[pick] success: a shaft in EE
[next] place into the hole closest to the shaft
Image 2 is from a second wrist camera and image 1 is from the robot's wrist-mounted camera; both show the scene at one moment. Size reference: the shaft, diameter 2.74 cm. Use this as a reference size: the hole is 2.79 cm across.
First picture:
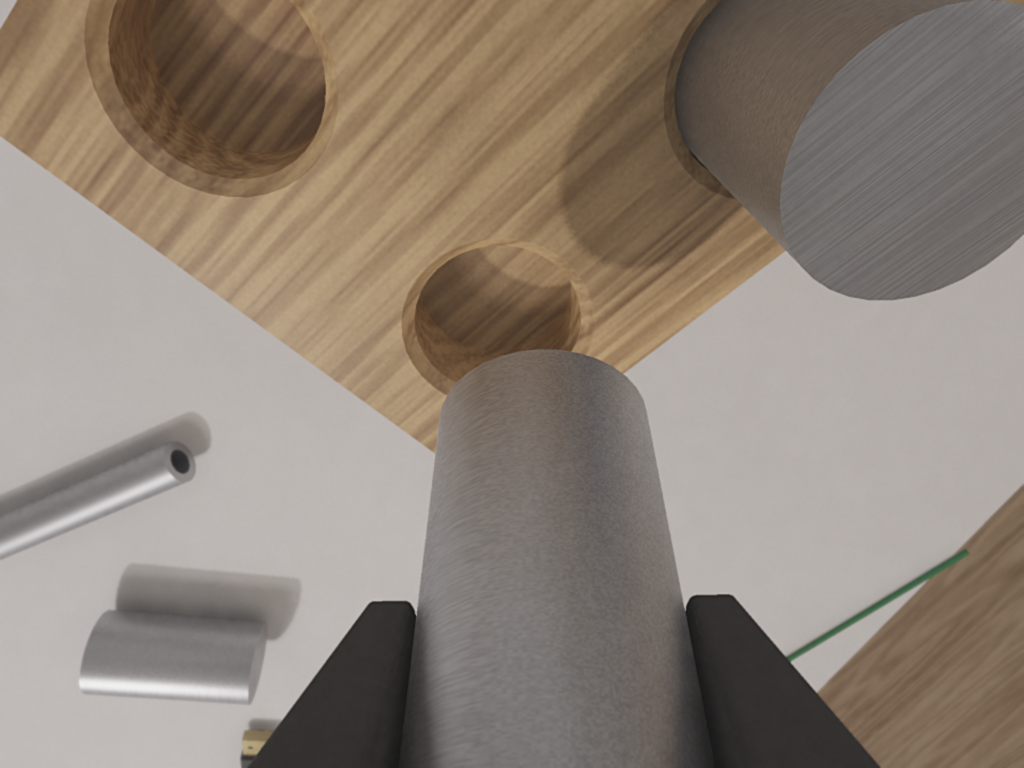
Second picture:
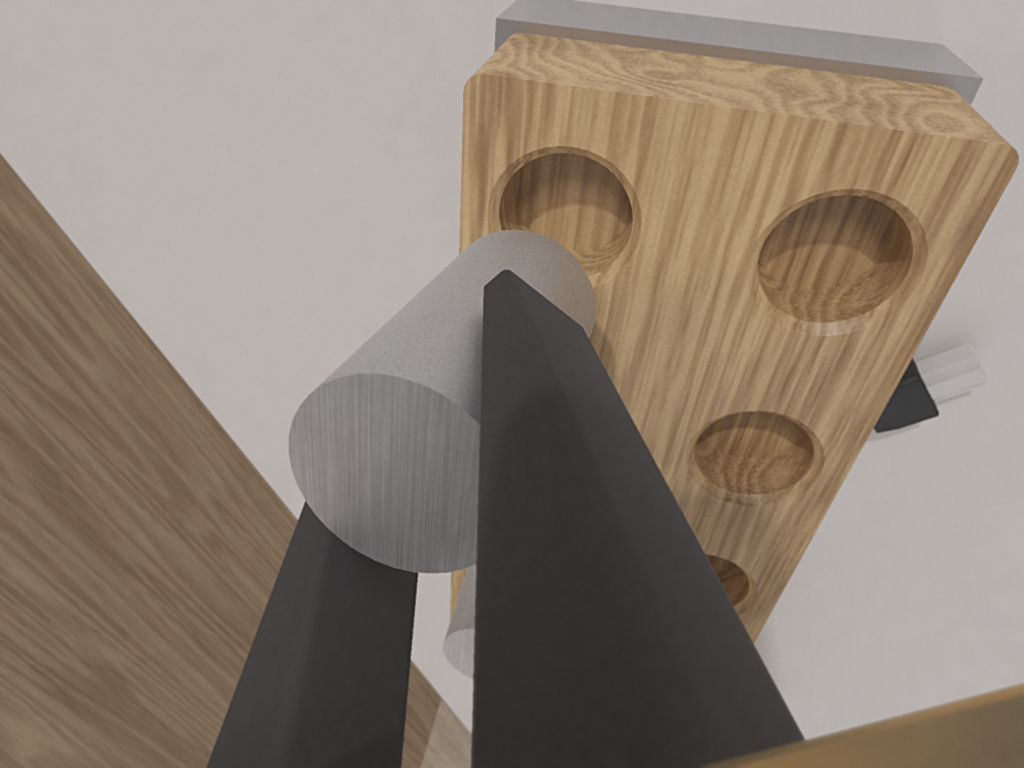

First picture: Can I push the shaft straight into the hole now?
Not yet. Tilt the shaft's tail end 4° to the right and 9° nearer to the camera, pivoting on its leading end. Shift the shaft 4.9 mm to the left. Then slide it straight in.
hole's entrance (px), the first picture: (498,329)
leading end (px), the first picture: (542,428)
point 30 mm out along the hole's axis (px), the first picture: (507,445)
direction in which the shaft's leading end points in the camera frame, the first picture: [0.01, -0.68, 0.73]
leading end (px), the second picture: (519,305)
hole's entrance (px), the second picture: (563,223)
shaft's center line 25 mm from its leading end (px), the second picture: (475,368)
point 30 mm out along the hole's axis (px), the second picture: (535,299)
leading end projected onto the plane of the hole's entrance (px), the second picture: (545,237)
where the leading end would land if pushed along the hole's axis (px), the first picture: (528,327)
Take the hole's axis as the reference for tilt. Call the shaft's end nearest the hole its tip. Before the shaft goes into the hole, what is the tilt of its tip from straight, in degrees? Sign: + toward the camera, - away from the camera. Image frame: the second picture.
-7°
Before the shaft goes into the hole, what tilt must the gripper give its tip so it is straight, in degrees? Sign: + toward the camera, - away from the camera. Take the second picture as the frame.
+7°
